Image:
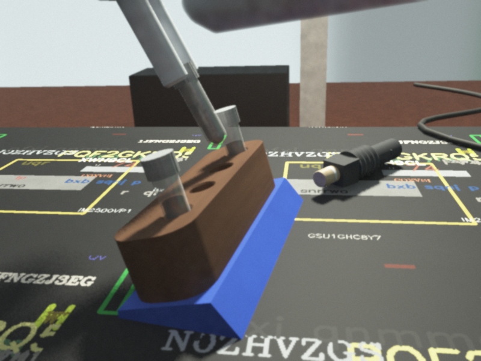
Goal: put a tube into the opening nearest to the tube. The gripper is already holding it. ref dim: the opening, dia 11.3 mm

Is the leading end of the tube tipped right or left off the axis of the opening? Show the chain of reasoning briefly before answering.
Leading end at (220, 144)
30 mm back along its center line: (189, 86)
If it were straight, that would be at (201, 82)
The difference has a component of 12.8 px left
At about 2.2 px/mm, that's 12.8 / 2.2 = 5.8 mm
Its tail end leans asin(5.8 / 30) = 11° that way, so its leading end points right
Final answer: right
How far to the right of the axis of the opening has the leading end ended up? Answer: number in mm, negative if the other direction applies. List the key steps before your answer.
Leading end at (220, 144), opening at (220, 167)
Gap along the axis ≈ 9.1 mm
Pushed straight in, it lands at (226, 162)
Its miss has a component of 7.2 px right
Scale that way ≈ 2.13 px/mm
Offset = 7.2 / 2.13 = 3.4 mm
Final answer: 3.4
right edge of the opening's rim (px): (232, 163)
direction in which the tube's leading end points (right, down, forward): [0.47, 0.85, 0.24]
